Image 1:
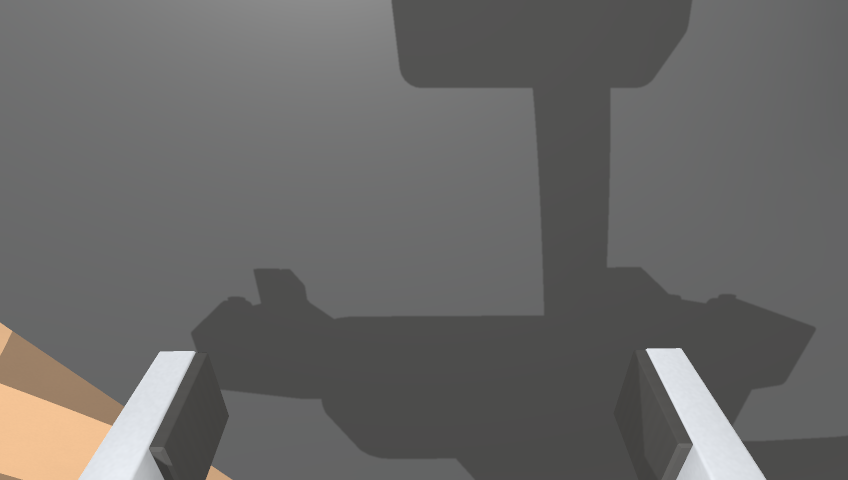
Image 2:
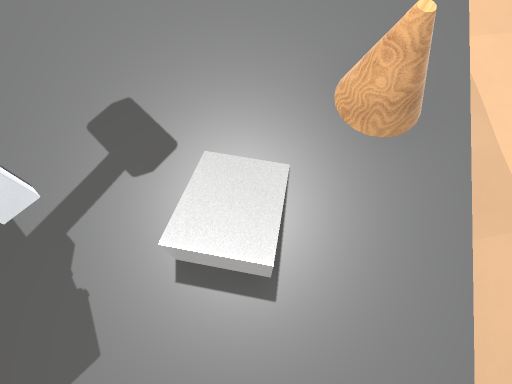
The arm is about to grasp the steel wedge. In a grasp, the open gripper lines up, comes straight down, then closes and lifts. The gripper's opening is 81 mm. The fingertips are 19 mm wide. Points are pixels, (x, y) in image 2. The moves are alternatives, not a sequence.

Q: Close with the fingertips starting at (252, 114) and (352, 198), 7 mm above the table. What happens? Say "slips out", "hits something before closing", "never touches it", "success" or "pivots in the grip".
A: never touches it

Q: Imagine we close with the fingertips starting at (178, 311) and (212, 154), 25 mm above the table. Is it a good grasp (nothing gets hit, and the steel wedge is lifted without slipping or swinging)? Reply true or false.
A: false

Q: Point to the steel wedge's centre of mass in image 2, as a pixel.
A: (230, 219)
